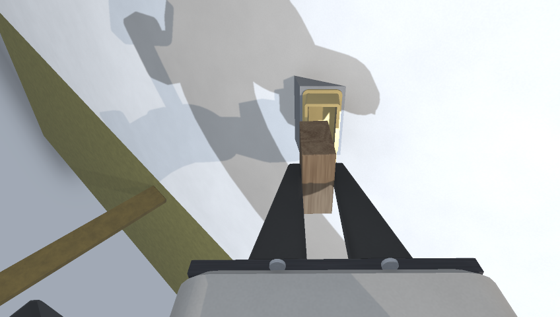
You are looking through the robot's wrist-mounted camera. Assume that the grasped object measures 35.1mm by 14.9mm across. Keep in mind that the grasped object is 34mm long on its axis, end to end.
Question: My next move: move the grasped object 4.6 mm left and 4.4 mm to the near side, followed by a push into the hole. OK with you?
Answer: No. That move goes the wrong way. Swing the grasped object's back end 5° left, pivoting on its leading end. Move the grasped object 4.6 mm right and 4.4 mm to the near side. Then guide it straight in.

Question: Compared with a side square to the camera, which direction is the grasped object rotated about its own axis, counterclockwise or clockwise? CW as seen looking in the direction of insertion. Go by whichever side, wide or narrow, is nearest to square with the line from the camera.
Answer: clockwise

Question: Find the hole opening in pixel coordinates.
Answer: (321, 135)

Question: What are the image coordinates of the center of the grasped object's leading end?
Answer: (312, 148)

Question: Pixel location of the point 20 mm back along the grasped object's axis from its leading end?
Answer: (315, 169)

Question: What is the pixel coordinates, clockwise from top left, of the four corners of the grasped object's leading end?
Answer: (300, 121), (326, 121), (323, 172), (300, 173)

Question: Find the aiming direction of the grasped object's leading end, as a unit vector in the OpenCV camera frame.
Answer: [0.02, -0.55, 0.84]

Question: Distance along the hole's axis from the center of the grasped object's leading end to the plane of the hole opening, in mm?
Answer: 7.0 mm

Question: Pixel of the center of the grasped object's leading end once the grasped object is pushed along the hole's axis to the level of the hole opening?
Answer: (313, 142)
